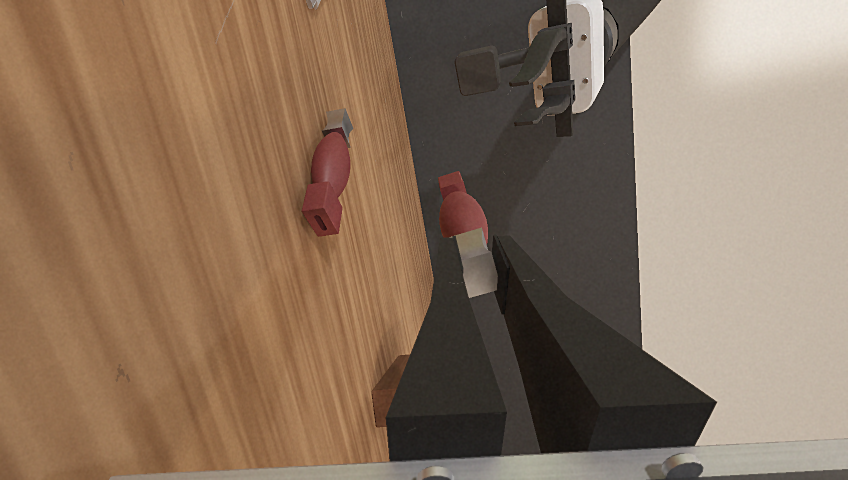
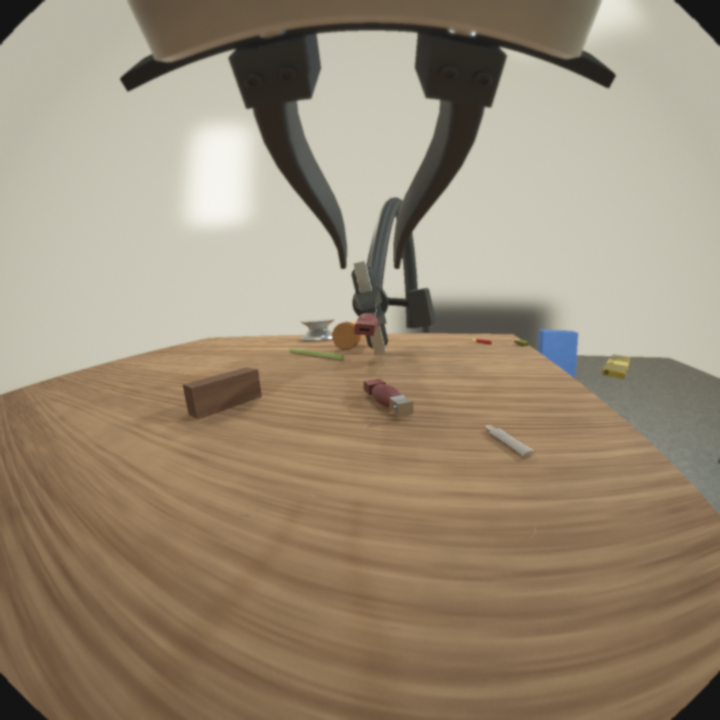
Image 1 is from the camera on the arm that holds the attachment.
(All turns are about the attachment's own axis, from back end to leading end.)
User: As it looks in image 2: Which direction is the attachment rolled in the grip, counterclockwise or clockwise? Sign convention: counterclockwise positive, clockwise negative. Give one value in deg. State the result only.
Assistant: -17
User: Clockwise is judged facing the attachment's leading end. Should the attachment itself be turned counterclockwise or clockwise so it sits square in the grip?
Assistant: counterclockwise
